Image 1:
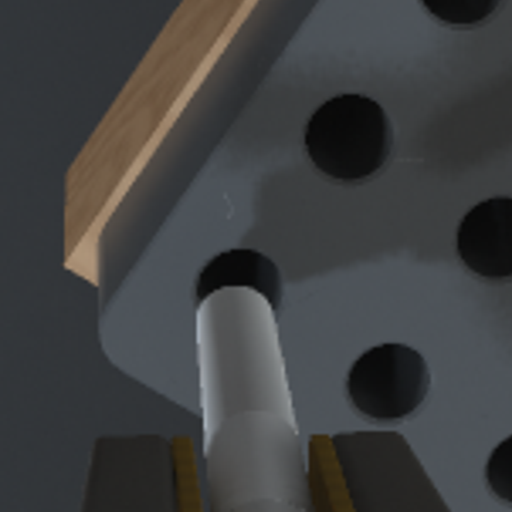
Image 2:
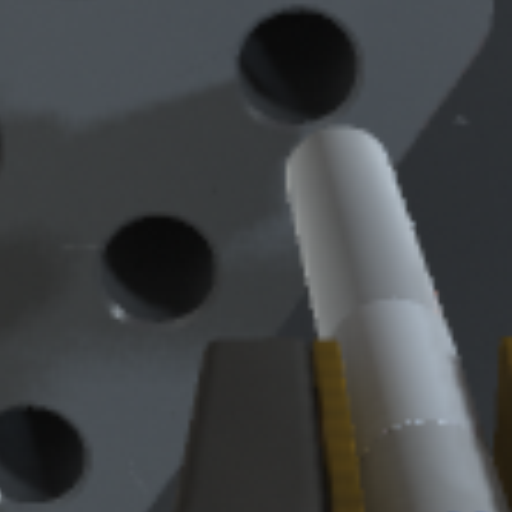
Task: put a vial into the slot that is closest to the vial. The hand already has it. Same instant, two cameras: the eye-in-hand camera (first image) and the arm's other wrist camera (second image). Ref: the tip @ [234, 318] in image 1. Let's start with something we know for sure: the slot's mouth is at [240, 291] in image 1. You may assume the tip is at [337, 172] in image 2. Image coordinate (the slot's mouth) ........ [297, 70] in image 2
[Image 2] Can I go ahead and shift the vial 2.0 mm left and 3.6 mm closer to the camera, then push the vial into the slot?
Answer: No. Swing the vial's rear end 2 degrees left, pivoting on its tip. Then make that move, and push it straight in.

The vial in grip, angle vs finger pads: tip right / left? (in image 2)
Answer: left
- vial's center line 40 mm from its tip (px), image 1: [256, 474]
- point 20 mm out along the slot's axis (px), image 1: [257, 351]
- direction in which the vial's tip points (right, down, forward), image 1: [0.03, -0.41, 0.91]
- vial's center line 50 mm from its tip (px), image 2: [416, 457]
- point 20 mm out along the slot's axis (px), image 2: [309, 146]
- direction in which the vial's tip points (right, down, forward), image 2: [-0.05, -0.42, 0.91]
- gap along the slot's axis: 17.8 mm
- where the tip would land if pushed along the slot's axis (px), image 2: [324, 102]
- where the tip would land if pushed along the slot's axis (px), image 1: [221, 268]
